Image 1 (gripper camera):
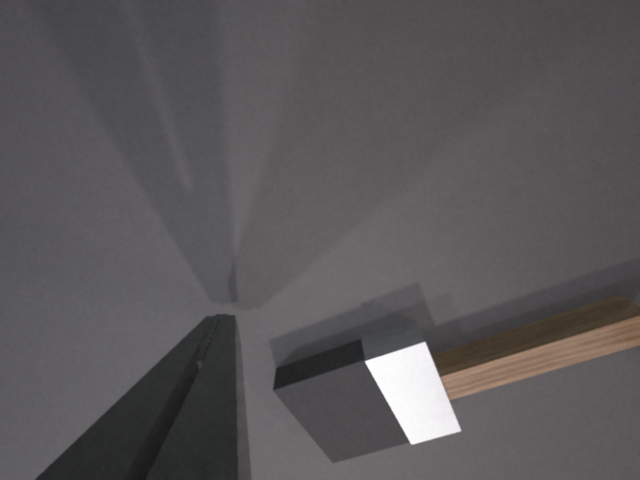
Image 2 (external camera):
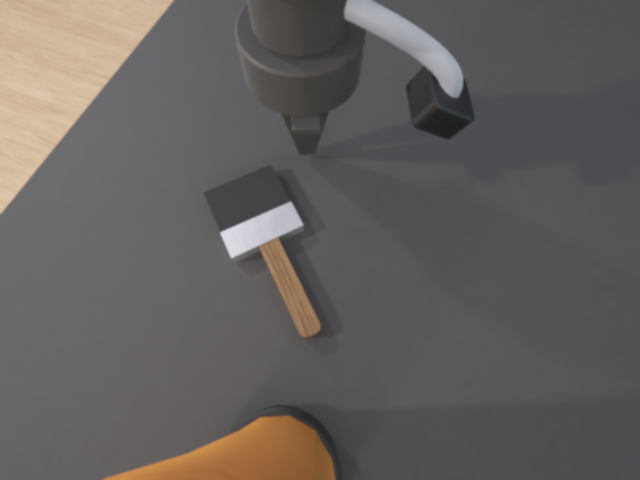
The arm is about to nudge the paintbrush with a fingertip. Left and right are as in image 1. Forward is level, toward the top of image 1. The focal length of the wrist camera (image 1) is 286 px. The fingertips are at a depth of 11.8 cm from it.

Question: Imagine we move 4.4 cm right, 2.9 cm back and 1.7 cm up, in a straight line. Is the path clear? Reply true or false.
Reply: true

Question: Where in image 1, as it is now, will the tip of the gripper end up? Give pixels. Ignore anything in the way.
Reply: (333, 407)

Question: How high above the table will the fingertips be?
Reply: 2.4 cm
